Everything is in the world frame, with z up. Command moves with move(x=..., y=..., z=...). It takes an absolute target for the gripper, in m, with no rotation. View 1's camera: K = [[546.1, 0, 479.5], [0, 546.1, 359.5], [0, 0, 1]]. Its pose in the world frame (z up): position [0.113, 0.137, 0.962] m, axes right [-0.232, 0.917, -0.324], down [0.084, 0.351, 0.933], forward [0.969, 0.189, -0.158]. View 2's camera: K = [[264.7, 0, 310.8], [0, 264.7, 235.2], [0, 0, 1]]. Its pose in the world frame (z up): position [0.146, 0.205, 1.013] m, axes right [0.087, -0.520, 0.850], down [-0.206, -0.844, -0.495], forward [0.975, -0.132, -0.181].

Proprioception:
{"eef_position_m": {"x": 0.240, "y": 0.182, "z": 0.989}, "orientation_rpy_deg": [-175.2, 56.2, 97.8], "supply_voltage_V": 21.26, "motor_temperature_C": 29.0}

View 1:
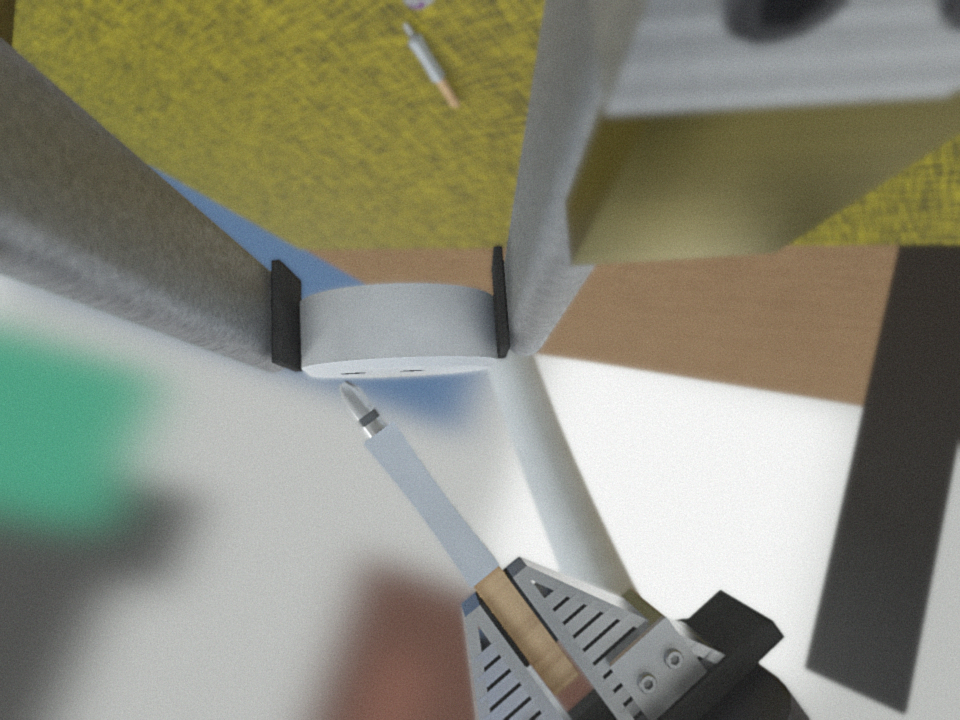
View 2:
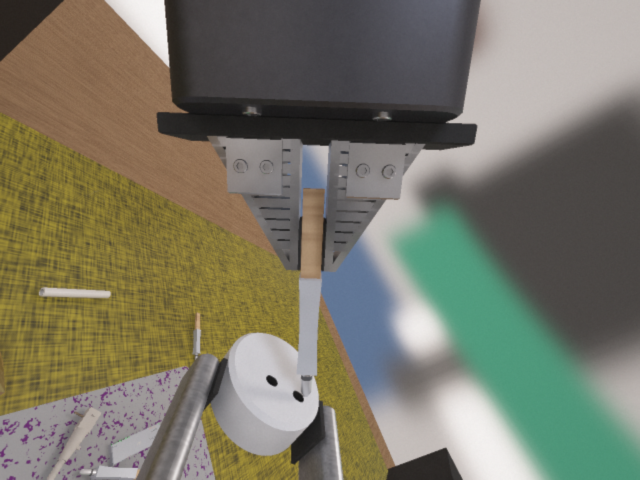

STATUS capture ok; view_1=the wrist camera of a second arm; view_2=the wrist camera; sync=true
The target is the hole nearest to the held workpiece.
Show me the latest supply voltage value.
21.26 V

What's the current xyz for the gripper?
{"x": 0.240, "y": 0.182, "z": 0.989}
